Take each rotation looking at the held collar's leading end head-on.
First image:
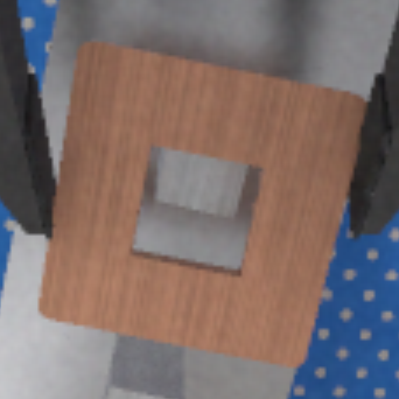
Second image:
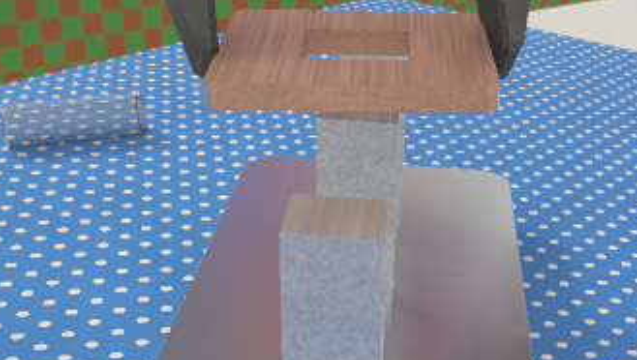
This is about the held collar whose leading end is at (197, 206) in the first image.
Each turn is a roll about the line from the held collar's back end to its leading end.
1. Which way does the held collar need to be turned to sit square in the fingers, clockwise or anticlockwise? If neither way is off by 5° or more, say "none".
Clockwise
